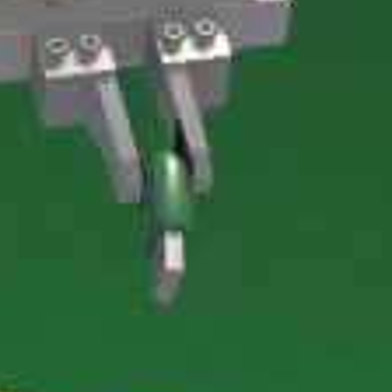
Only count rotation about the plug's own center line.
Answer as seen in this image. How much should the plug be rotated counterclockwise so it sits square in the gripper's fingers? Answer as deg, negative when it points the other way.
10
